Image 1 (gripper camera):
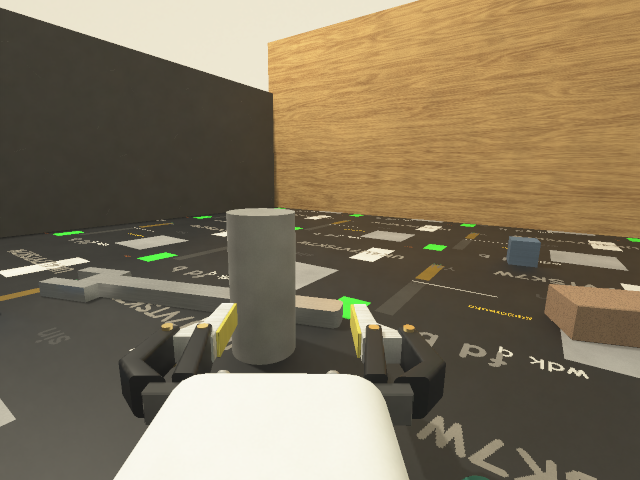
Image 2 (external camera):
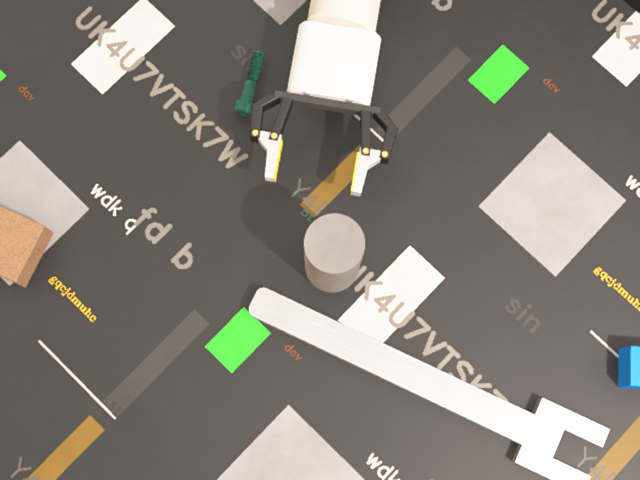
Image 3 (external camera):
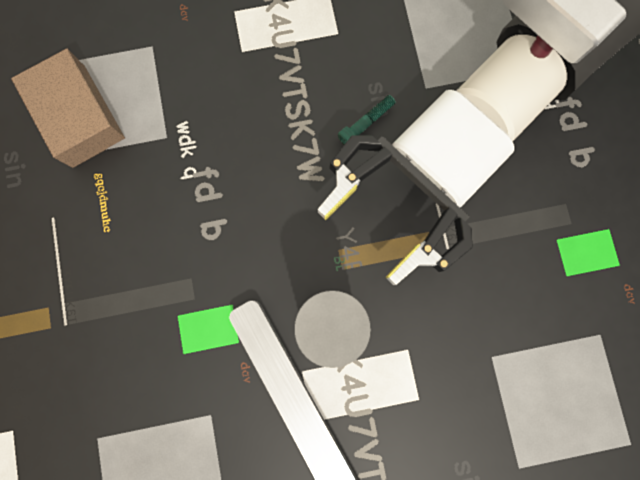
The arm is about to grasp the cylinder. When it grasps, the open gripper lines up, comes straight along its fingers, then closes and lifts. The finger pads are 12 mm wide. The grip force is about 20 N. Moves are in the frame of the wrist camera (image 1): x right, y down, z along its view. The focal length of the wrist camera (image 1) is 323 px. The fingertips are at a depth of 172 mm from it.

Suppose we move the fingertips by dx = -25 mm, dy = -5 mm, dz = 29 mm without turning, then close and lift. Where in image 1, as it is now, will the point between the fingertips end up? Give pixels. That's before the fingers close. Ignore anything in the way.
(257, 294)

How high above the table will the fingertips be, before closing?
48 mm

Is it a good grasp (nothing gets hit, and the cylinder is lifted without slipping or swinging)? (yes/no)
no

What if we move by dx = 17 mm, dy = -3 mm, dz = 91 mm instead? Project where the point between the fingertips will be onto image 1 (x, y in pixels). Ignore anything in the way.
(323, 285)

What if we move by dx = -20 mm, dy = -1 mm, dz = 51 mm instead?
(270, 296)

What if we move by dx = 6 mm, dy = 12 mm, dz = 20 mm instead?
(306, 326)

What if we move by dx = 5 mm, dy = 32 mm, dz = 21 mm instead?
(304, 359)

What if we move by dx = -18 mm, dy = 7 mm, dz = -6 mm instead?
(257, 331)

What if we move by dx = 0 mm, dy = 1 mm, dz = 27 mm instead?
(297, 306)

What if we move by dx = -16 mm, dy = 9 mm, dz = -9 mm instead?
(260, 336)

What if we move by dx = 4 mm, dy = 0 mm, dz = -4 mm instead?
(301, 316)
